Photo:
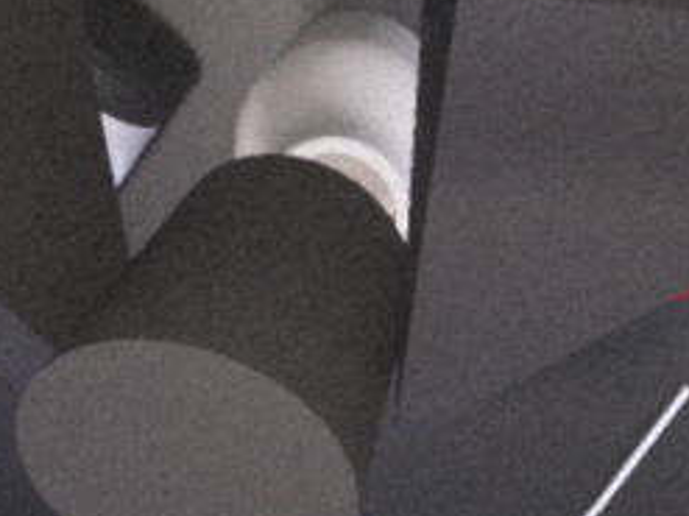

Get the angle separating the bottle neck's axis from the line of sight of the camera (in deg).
19 deg
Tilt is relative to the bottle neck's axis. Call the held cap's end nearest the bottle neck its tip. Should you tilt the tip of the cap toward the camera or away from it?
away
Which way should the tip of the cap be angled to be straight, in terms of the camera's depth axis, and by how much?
Away from the camera, 9°
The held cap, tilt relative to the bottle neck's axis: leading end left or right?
right
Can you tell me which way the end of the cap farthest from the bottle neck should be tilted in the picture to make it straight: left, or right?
Right
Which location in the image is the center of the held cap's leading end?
(293, 271)
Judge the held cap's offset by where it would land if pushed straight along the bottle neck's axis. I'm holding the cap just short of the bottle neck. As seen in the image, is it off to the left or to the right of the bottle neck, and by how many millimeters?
To the left, 3.0 mm
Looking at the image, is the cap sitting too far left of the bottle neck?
Yes
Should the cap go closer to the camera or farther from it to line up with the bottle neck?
Farther
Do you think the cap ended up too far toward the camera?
Yes
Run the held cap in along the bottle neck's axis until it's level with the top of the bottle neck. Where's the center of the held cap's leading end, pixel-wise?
(323, 176)
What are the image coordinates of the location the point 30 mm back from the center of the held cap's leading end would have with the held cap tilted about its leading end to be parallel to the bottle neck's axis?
(243, 434)
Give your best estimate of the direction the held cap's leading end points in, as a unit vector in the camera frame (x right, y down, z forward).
[0.11, -0.64, 0.76]
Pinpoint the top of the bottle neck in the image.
(334, 214)
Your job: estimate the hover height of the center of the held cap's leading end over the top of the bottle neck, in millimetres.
35.4 mm
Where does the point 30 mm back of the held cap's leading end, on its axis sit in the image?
(193, 473)
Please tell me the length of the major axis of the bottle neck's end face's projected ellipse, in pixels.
147 px
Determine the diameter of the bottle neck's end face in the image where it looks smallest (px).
137 px
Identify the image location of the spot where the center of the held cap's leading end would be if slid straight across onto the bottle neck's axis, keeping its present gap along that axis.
(310, 320)
